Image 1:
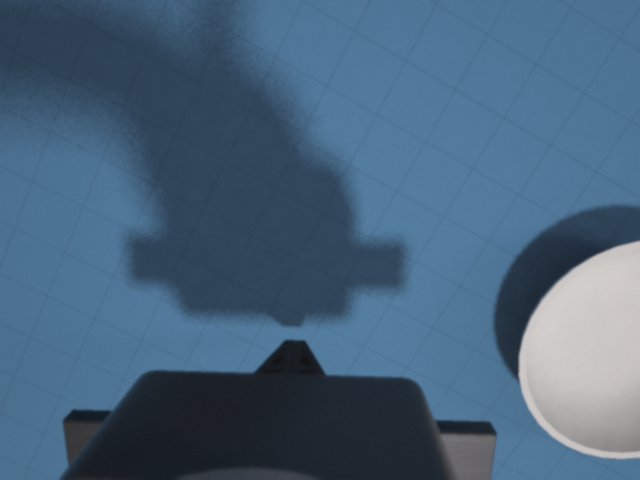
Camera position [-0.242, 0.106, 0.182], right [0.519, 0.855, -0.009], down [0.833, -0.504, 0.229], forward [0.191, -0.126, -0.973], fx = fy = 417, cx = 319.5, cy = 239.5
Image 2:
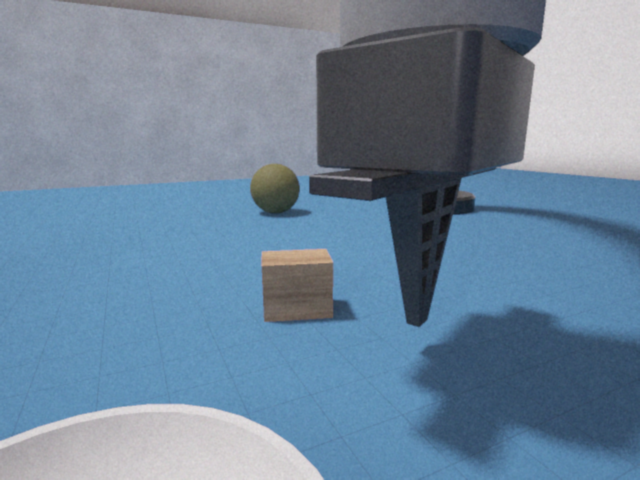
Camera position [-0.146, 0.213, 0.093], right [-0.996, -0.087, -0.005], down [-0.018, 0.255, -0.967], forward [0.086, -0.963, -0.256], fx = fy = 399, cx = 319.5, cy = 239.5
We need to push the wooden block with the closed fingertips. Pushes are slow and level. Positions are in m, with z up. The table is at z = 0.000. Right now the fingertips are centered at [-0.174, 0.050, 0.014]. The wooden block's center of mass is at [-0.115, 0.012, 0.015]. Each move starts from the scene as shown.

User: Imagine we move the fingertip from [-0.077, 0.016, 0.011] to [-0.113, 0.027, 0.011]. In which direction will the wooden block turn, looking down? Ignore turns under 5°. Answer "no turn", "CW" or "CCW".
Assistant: CCW

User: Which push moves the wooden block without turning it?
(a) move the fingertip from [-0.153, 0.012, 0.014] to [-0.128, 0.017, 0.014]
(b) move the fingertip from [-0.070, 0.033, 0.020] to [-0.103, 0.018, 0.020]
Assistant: (b)
